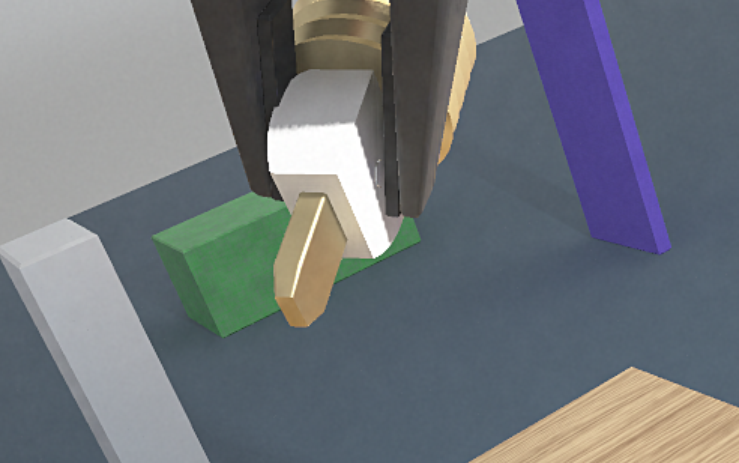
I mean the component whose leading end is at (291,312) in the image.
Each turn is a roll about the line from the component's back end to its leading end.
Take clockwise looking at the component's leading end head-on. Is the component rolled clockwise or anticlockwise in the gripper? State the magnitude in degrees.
9.9° anticlockwise
